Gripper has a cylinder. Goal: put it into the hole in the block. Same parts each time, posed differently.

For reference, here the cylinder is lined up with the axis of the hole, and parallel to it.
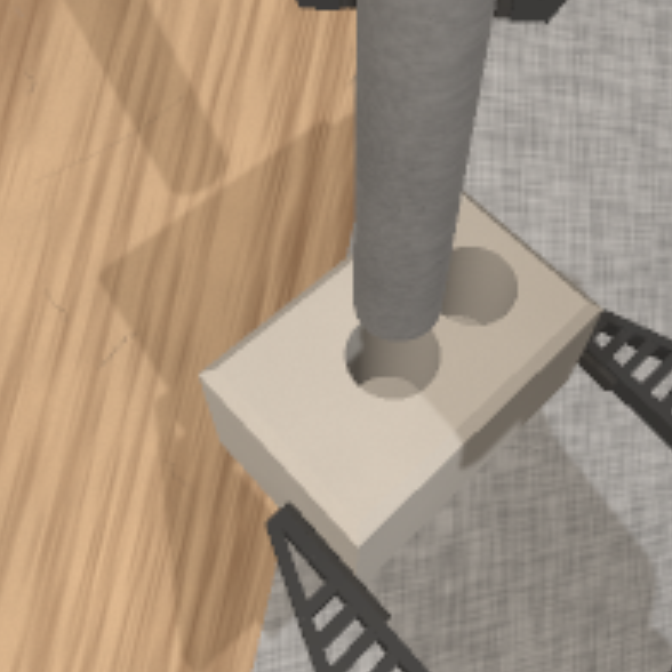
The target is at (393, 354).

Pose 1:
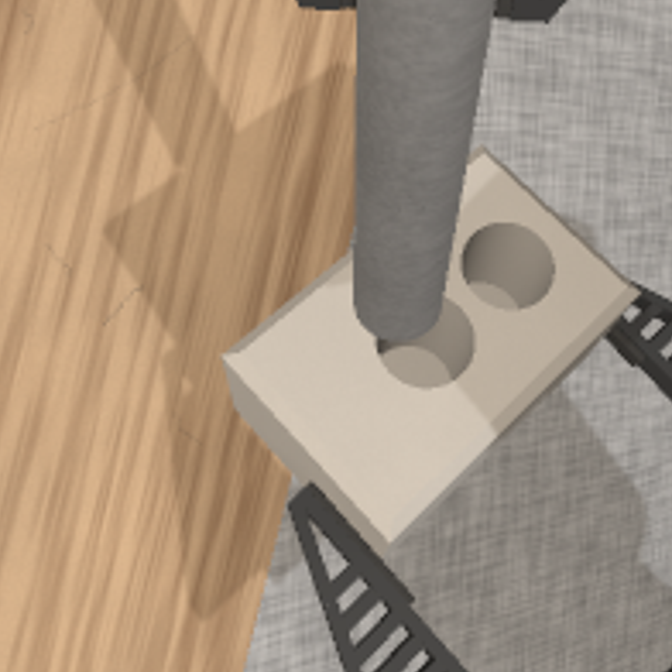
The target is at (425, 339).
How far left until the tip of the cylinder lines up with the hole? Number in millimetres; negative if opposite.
-6.2
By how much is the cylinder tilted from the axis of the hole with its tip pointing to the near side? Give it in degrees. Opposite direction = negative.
+6
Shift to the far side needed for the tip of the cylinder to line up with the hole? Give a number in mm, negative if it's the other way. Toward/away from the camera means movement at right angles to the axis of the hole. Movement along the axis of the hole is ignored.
-1.0

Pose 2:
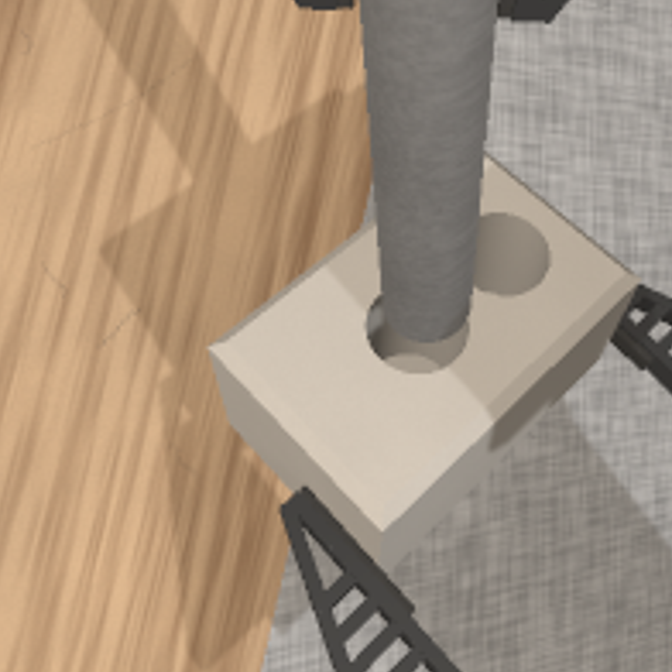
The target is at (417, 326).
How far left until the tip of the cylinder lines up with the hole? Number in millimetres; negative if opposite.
+1.0
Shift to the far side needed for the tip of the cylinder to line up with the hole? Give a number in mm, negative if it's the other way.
-1.4

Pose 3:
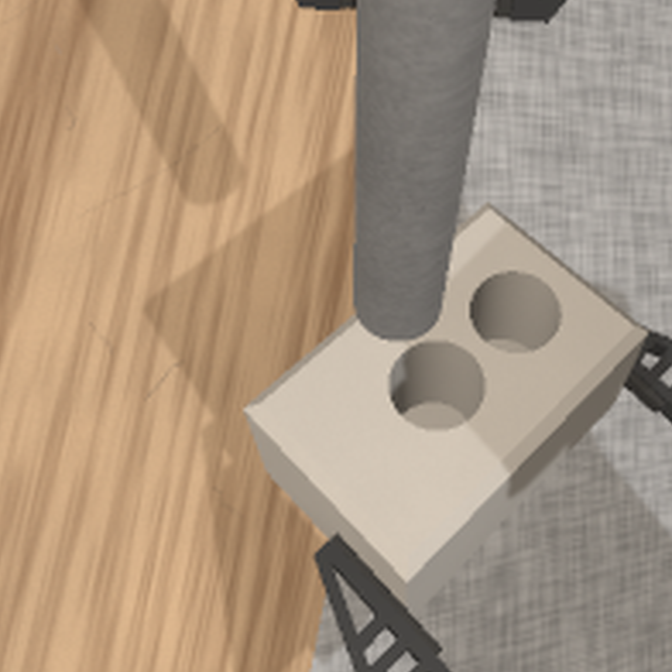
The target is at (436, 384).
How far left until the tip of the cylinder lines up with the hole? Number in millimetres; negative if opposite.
-7.0
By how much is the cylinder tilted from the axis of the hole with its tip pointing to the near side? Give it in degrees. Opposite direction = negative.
0
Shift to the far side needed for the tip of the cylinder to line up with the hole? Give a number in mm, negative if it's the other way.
-4.9

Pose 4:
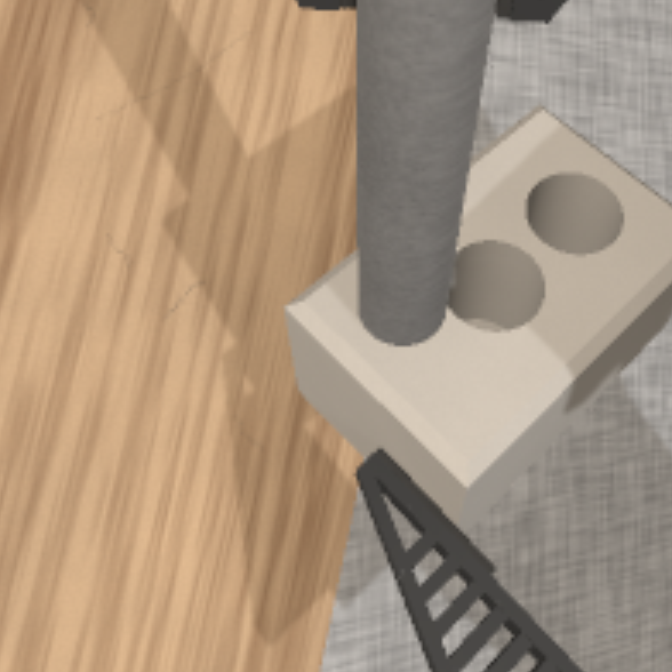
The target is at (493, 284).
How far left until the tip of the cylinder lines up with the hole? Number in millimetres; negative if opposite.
-14.3
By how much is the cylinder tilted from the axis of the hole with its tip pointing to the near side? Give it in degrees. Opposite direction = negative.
+1
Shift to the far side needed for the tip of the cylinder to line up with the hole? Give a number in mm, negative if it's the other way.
+6.3

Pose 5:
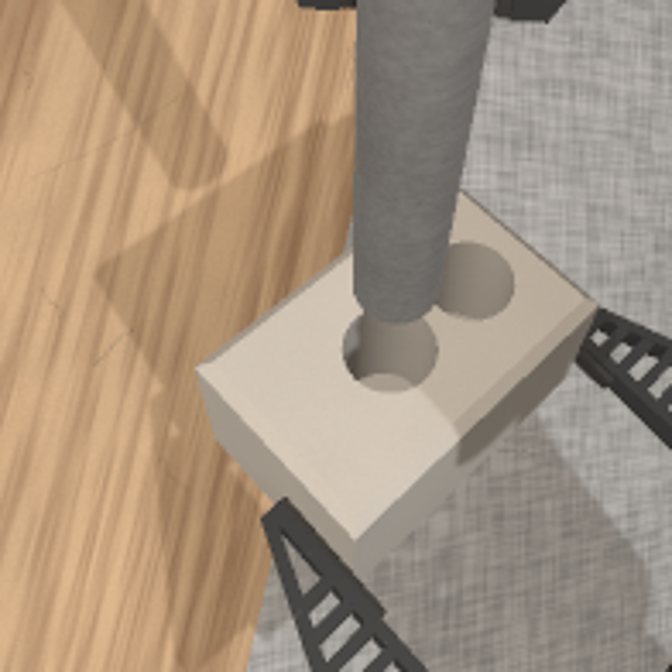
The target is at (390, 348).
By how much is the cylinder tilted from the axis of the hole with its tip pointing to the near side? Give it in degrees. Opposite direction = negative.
-4
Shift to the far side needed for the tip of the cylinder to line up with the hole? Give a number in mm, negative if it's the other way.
-2.1

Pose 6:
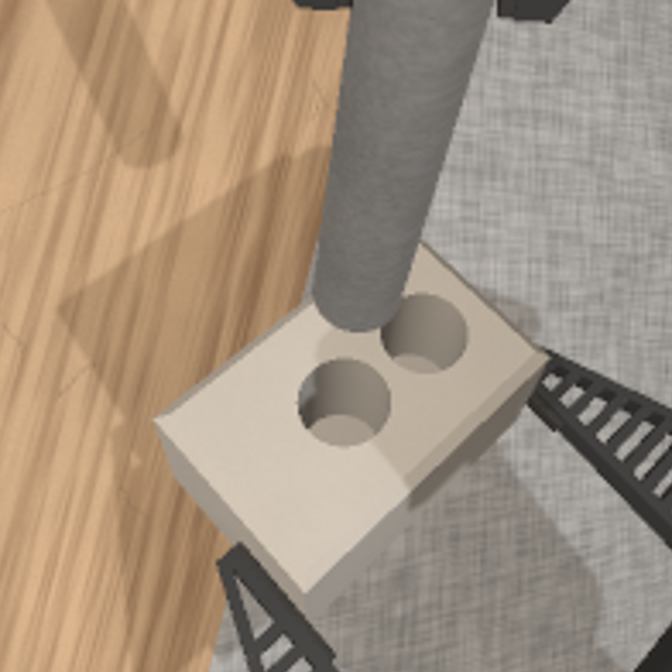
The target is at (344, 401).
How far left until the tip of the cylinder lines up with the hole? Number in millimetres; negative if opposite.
+0.3
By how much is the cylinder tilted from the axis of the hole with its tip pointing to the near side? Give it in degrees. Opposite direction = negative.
-1
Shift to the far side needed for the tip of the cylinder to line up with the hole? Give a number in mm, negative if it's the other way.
-6.7
